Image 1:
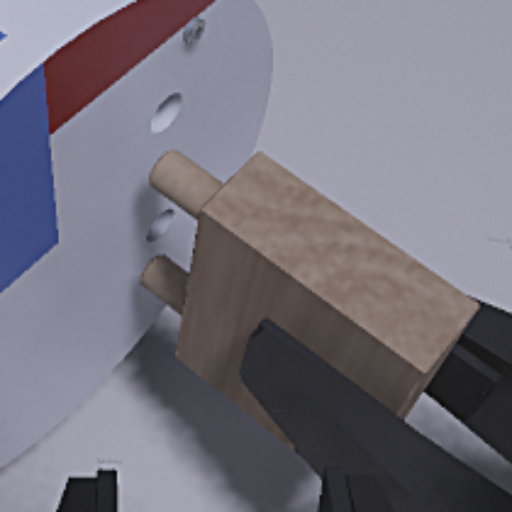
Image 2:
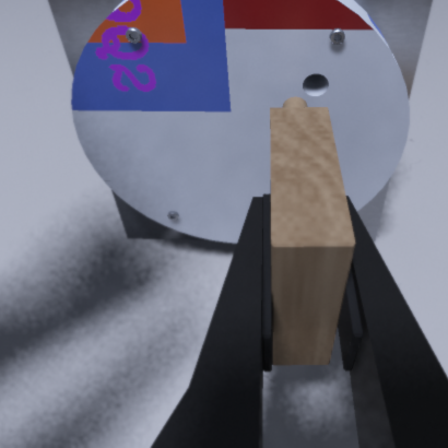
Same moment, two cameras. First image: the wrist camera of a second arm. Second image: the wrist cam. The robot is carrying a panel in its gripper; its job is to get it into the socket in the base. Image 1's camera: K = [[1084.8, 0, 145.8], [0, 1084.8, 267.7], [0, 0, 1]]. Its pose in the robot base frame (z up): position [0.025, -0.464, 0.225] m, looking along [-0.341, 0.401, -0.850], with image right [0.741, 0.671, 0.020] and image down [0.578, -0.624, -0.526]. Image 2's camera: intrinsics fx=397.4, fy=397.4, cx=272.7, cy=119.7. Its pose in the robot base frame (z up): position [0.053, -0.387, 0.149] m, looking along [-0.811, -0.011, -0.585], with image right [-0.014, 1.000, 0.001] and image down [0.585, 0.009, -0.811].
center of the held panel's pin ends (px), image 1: (155, 220)
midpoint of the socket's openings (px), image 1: (163, 173)
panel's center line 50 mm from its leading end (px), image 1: (392, 398)
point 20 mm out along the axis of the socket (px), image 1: (252, 238)
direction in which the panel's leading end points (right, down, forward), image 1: [-0.76, -0.58, 0.30]
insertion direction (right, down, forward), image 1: [-0.74, -0.58, 0.34]
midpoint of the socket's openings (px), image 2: (312, 129)
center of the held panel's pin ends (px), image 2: (293, 147)
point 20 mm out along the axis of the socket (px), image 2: (317, 173)
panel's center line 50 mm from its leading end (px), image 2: (304, 303)
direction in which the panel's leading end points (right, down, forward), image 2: [-0.01, -0.62, 0.79]
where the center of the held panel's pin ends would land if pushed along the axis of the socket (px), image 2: (292, 140)
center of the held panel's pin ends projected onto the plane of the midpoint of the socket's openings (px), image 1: (139, 208)

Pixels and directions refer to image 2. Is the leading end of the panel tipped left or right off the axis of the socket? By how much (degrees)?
left, 1 degree

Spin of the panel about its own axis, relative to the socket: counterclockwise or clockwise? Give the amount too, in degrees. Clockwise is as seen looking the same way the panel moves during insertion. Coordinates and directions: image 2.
0 degrees

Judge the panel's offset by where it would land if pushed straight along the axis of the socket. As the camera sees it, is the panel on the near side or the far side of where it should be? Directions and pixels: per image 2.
the far side
